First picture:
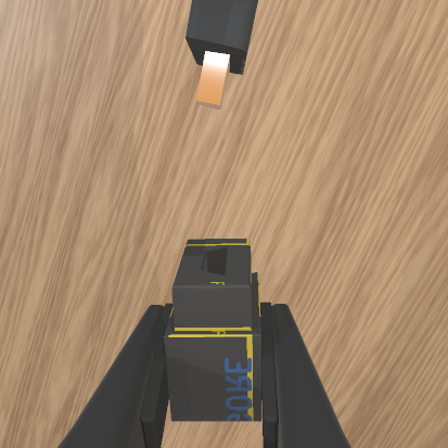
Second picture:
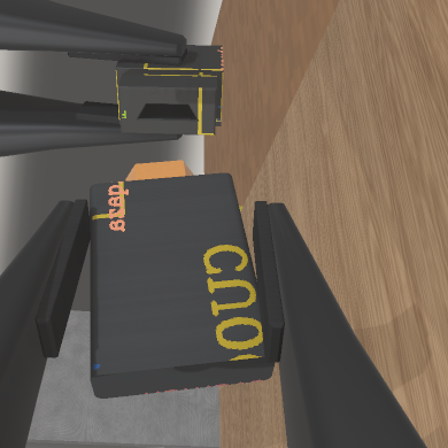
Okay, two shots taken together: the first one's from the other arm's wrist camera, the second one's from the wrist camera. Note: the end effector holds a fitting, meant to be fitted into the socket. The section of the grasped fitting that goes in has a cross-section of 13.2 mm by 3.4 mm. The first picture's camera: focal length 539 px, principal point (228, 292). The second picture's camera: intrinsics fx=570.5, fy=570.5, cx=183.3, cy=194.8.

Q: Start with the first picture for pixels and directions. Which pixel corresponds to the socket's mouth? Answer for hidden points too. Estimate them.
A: (215, 259)

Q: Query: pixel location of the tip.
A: (209, 105)

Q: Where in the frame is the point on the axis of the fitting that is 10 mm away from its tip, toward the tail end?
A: (223, 33)

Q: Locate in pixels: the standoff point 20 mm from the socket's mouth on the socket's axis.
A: (210, 136)

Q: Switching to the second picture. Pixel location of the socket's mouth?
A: (167, 112)

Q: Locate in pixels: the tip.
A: (159, 168)

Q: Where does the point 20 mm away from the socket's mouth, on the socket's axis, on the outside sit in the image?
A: (161, 156)

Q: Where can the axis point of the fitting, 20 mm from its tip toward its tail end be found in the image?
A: (168, 250)

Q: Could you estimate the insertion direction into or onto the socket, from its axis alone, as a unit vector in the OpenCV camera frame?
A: [0.04, -0.56, 0.83]

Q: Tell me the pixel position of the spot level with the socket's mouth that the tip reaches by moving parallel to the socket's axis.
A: (167, 112)

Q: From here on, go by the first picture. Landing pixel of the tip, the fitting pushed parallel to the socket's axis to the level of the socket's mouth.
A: (215, 259)

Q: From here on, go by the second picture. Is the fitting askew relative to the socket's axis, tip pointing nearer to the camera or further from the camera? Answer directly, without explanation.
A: Nearer

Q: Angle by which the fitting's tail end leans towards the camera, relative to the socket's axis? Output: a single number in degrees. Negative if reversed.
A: -12

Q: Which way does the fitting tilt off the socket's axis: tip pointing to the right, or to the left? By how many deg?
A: Left, 11°
